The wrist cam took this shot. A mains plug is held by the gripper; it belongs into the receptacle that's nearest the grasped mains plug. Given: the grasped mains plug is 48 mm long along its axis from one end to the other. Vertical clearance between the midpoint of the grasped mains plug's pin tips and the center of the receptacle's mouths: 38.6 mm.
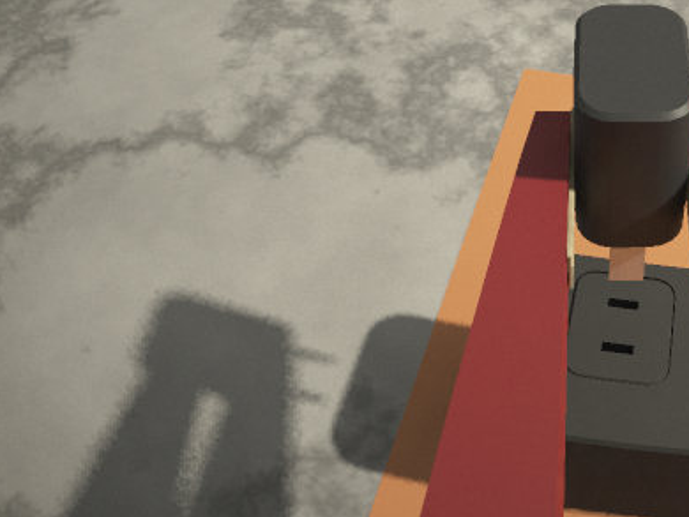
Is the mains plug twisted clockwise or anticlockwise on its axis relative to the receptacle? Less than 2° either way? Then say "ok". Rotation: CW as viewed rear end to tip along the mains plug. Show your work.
Across its tip, its midline runs from (608, 252) to (641, 252)
Matched to the receptacle, that would run from (608, 250) to (641, 253)
So it's rolled about 7° anticlockwise
Final answer: Anticlockwise
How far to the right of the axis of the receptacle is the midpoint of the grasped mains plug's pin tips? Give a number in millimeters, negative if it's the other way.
-1.5
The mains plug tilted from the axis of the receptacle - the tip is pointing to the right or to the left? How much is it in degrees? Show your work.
Tip at (624, 252)
30 mm back along its center line: (629, 140)
If it were straight, that would be at (640, 141)
The difference has a component of 11.0 px to the left
At about 6.08 px/mm, that's 11.0 / 6.08 = 1.8 mm
Its rear end leans asin(1.8 / 30) = 3° that way, so its tip points to the right
Final answer: 3° right
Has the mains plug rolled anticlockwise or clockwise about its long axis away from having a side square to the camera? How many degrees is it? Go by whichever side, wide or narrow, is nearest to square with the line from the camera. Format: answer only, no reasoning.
4° anticlockwise
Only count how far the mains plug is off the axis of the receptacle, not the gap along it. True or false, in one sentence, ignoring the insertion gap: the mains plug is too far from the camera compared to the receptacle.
False, it is not too far from the camera.
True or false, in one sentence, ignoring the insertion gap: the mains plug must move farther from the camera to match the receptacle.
True, it must move farther from the camera.
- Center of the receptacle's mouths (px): (620, 325)
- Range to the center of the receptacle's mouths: 18.9 cm
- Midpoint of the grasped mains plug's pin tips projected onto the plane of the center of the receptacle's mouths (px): (609, 352)
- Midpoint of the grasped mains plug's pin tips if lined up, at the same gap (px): (637, 223)
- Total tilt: 3°
